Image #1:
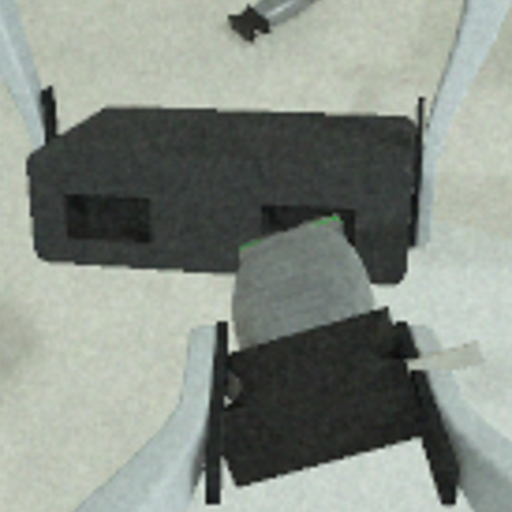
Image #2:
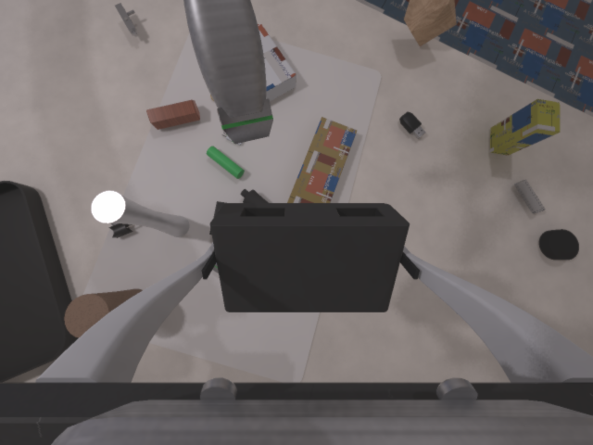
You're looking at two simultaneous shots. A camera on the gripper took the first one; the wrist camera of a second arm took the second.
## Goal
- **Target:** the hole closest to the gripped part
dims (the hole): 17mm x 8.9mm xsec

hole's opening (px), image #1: x=307, y=230
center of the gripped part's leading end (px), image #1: x=295, y=242
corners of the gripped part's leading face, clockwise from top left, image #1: x=256, y=237, x=324, y=216, x=333, y=246, x=266, y=267
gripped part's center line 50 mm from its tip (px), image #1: x=316, y=409
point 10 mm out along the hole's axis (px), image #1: x=300, y=249
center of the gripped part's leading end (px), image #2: x=251, y=139
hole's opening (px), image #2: x=263, y=211
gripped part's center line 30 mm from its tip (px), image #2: x=221, y=20
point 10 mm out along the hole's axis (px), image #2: x=262, y=187
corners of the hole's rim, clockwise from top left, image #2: x=244, y=207, x=284, y=207, x=284, y=216, x=240, y=216
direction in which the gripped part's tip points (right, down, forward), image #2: [0.18, 0.88, 0.44]
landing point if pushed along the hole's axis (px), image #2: x=256, y=219
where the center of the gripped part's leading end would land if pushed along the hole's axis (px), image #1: x=316, y=189

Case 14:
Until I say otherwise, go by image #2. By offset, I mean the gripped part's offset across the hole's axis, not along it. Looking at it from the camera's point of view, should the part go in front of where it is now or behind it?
behind

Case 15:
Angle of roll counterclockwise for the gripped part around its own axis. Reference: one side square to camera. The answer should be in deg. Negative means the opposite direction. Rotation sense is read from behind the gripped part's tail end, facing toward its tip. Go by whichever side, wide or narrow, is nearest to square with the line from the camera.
8

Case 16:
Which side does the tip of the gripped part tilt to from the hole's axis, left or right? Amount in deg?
right, 10°

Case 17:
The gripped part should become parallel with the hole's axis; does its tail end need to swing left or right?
right

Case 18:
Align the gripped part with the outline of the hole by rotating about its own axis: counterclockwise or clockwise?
clockwise

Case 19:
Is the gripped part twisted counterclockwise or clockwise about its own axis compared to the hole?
counterclockwise

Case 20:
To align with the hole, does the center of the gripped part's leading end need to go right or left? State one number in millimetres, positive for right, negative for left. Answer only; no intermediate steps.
3

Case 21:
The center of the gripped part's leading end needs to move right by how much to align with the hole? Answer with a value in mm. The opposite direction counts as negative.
3

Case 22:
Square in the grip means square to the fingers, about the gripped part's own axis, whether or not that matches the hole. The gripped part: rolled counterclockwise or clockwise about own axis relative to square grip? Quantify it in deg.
counterclockwise, 18°
